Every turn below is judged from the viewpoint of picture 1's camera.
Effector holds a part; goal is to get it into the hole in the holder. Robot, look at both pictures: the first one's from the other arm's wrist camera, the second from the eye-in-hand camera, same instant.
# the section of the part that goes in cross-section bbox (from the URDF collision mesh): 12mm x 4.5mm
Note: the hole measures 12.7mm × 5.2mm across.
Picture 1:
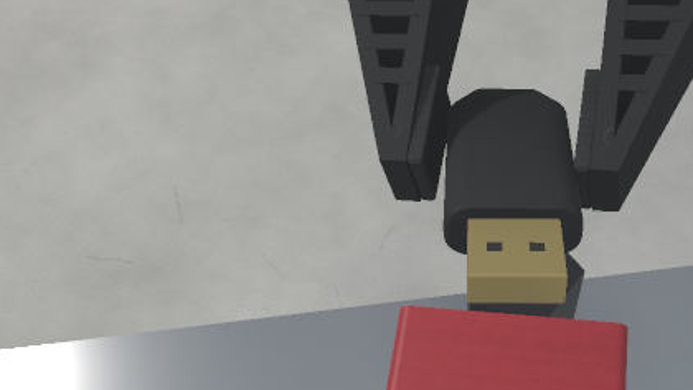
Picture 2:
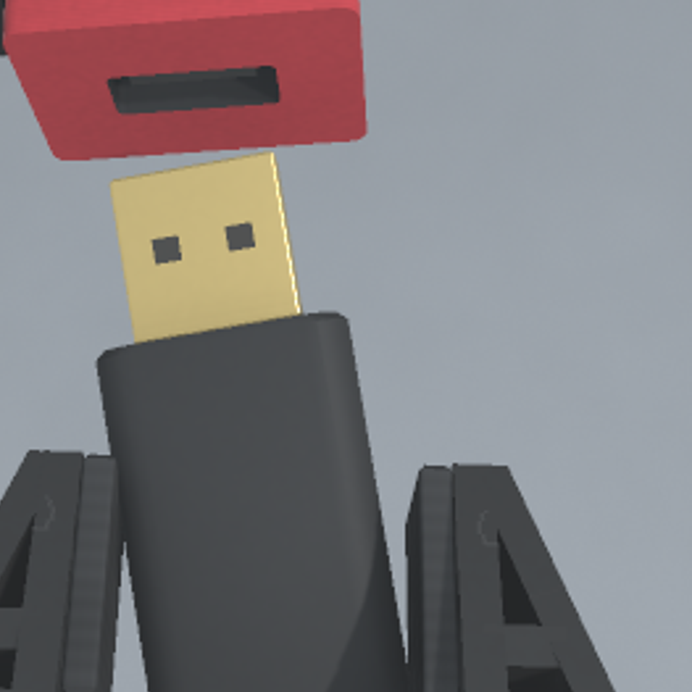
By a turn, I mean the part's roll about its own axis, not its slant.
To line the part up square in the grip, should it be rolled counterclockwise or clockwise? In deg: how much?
4.4° counterclockwise

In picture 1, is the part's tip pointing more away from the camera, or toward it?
toward
